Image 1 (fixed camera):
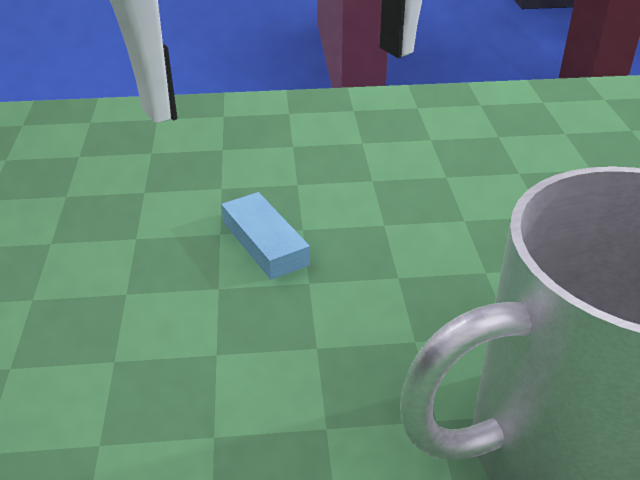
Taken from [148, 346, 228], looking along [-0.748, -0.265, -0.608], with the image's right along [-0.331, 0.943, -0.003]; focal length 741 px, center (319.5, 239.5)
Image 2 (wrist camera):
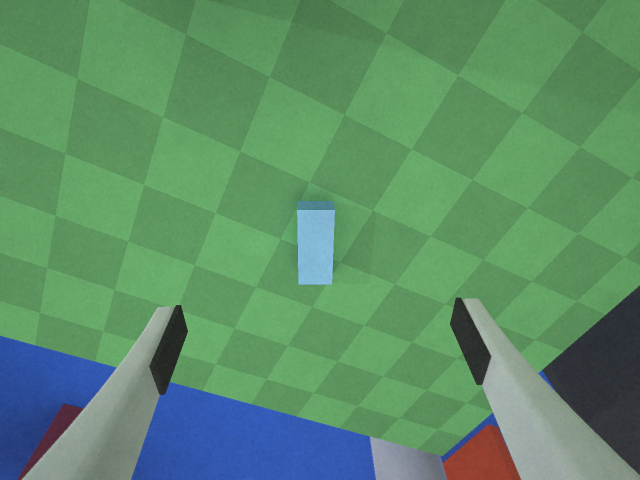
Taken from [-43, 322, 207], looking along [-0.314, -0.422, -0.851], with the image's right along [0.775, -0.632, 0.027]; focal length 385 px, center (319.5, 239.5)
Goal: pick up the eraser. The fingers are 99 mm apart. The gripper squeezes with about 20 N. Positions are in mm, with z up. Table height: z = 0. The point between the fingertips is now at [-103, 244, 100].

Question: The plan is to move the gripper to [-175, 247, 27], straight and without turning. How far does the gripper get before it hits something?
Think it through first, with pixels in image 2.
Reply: Path of the gripper's tip: [319, 314] to [217, 286]
Height above the table: 100 mm to 27 mm
Nothing is in the way.
Answer: All the way

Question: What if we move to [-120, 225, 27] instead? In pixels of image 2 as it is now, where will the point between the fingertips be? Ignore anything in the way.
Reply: [313, 260]

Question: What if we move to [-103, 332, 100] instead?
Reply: [116, 131]

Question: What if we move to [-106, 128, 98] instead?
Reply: [458, 444]
